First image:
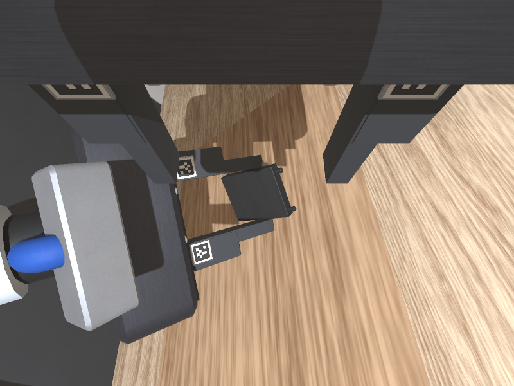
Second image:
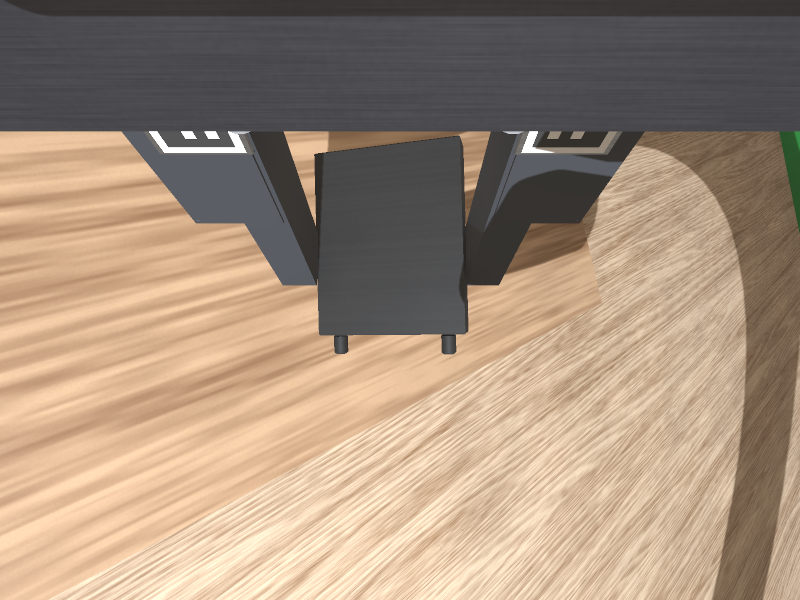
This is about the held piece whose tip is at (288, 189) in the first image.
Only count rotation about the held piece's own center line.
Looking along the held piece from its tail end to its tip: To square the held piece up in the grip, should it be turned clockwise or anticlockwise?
Anticlockwise
